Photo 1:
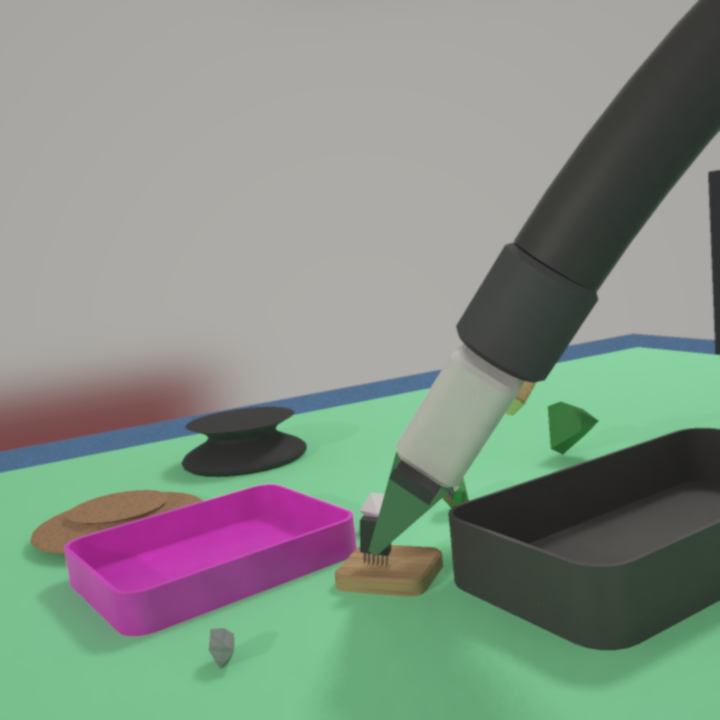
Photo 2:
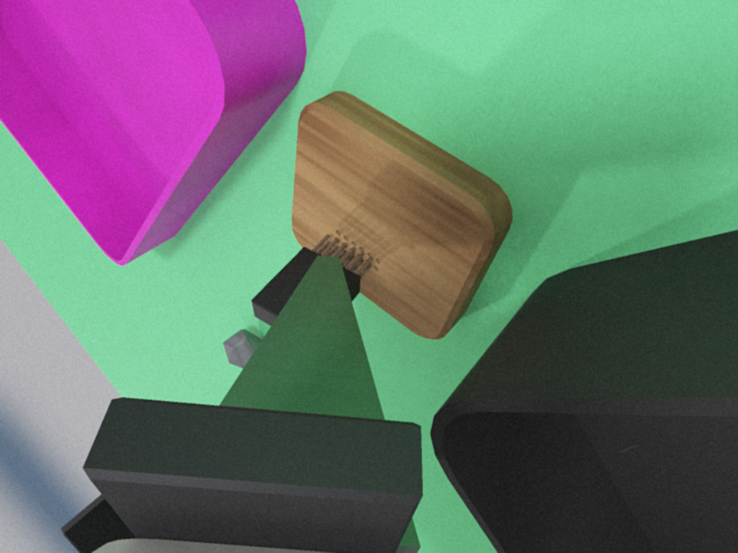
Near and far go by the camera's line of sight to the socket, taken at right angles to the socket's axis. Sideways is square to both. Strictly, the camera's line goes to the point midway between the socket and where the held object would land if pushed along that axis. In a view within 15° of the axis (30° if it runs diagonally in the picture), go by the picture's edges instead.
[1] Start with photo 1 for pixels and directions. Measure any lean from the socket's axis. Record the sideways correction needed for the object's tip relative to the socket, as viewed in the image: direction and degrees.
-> Right, 5°
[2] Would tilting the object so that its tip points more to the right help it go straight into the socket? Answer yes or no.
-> yes
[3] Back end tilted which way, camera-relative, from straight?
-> Toward the camera.
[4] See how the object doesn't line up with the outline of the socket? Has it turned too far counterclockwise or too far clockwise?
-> counterclockwise
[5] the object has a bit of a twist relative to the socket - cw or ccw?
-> ccw
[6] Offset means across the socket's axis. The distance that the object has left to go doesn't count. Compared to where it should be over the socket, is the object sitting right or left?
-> left
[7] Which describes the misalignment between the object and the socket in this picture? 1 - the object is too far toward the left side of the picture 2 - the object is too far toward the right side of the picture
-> 1
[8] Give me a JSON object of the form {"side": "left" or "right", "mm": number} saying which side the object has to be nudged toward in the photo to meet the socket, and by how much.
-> {"side": "right", "mm": 1}
